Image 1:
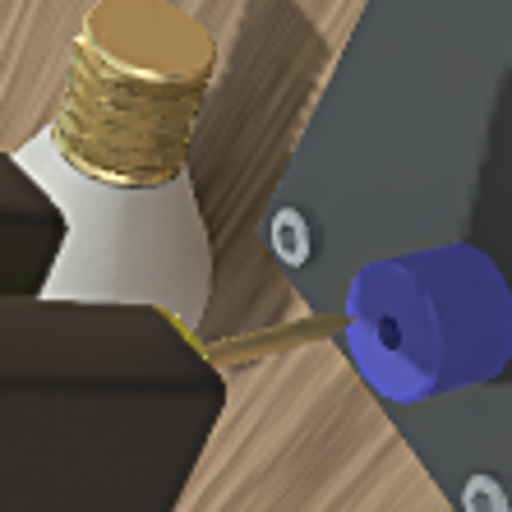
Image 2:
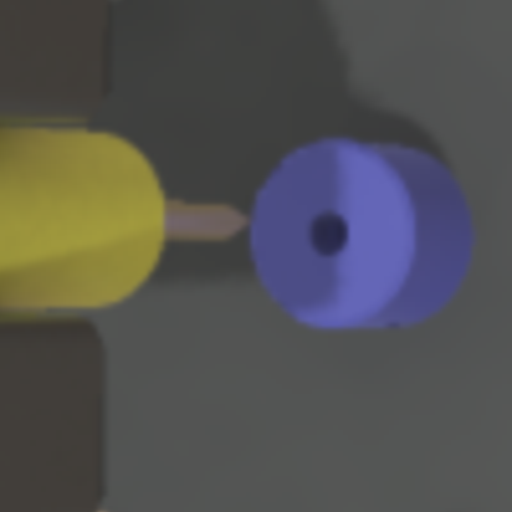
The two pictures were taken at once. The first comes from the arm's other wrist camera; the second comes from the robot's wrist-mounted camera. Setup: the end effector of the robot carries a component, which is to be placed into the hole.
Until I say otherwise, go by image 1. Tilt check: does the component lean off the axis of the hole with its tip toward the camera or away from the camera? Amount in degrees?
Toward, 2°

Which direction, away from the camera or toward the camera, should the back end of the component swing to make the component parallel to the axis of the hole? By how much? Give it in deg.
Toward, 2°

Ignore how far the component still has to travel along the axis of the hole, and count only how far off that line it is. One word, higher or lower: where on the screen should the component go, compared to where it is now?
lower

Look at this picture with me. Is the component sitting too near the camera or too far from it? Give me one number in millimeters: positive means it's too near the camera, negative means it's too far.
+2 mm

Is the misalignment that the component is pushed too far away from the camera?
No
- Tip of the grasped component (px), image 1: (356, 318)
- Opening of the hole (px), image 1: (389, 333)
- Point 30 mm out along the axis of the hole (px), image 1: (64, 420)
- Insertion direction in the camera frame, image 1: [0.80, -0.22, 0.56]
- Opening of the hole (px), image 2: (328, 233)
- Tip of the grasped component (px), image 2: (247, 221)
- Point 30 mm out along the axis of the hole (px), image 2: (44, 220)
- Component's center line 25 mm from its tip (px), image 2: (10, 218)
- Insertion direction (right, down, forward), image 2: [0.52, 0.03, 0.85]
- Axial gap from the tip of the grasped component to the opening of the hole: 5 mm
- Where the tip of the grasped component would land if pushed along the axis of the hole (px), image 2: (286, 223)
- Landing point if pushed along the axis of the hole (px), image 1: (402, 306)
